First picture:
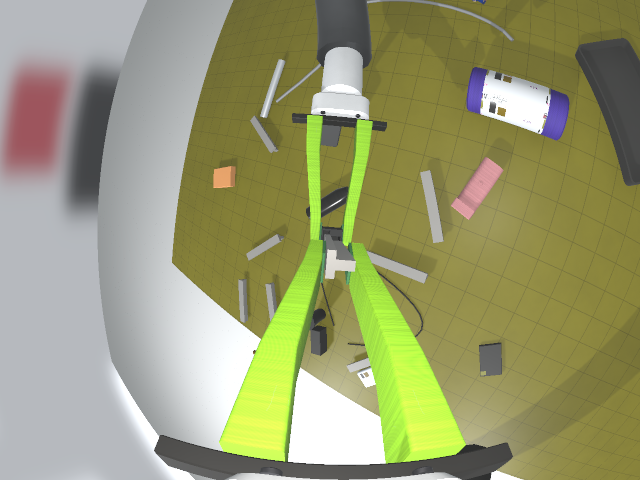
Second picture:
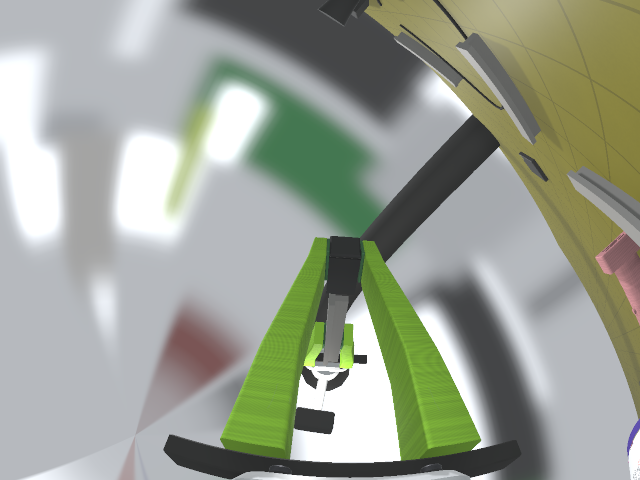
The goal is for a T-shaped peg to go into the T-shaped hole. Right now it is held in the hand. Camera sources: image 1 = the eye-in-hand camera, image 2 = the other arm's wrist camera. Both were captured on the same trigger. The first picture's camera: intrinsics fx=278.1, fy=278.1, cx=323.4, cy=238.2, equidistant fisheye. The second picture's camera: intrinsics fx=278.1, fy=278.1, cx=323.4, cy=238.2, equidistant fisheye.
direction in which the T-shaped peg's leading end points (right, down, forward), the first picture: [-0.01, -0.09, 1.00]
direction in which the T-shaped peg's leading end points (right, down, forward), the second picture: [0.05, -0.79, -0.61]
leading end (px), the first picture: (332, 243)
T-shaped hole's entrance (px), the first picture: (331, 239)
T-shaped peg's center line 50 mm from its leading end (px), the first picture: (336, 253)

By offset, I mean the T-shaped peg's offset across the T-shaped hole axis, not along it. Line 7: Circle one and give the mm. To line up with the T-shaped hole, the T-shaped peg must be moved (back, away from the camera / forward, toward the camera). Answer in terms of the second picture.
Forward, toward the camera, 1.6 mm

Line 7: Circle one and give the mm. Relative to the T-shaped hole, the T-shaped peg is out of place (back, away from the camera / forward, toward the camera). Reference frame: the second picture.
Back, away from the camera, 1.6 mm
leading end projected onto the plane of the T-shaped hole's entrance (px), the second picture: (340, 282)

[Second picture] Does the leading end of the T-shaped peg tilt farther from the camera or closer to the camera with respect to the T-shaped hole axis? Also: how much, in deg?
0 degrees
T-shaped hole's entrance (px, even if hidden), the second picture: (340, 284)
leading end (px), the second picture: (338, 298)
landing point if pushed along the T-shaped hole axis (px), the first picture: (331, 241)
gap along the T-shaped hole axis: 15.1 mm
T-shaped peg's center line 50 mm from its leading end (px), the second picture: (333, 338)
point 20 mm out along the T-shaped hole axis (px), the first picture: (332, 241)

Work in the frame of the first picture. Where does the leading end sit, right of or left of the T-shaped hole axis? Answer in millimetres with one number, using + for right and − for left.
0.3
